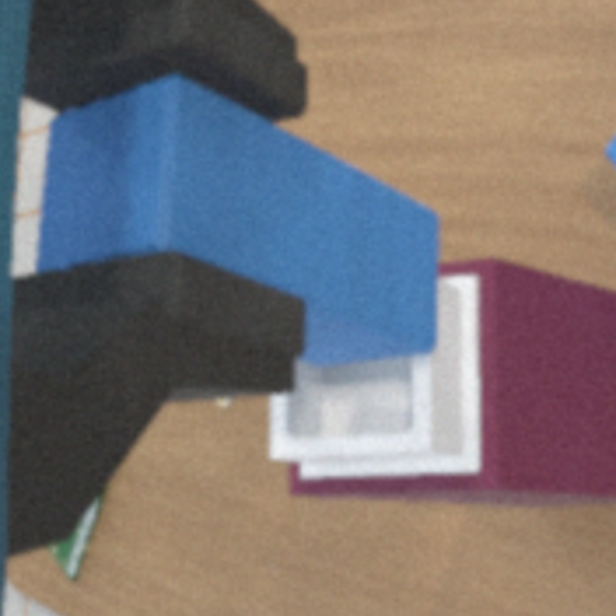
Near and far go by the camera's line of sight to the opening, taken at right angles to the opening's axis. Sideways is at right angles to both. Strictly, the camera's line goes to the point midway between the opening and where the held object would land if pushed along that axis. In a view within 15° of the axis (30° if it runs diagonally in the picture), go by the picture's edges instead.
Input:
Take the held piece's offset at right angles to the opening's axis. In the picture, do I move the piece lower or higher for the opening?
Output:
Move it lower in the picture.
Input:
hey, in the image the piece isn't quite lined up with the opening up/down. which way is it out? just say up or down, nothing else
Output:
up
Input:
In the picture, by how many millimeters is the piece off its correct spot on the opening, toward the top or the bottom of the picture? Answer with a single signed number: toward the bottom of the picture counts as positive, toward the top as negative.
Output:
-11 mm
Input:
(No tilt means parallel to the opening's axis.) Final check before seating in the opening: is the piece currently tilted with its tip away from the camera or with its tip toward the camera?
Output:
It is tilted with its tip 9.5° toward the camera.
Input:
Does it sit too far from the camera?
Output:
No.
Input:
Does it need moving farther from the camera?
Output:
Yes.
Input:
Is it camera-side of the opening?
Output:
Yes.
